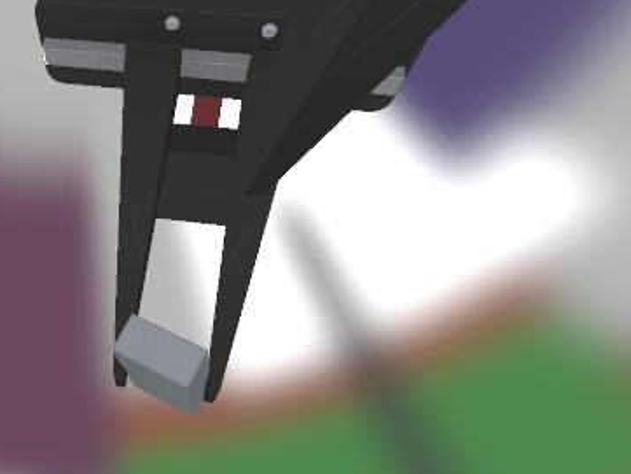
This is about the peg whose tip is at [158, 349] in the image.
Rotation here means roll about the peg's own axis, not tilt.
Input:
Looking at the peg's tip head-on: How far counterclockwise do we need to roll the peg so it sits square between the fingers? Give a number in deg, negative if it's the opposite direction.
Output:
+19
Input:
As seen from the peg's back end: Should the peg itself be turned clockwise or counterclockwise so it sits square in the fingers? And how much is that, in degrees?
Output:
Clockwise, 19°
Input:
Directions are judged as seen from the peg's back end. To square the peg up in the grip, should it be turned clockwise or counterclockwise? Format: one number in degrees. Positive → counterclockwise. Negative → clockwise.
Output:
-19
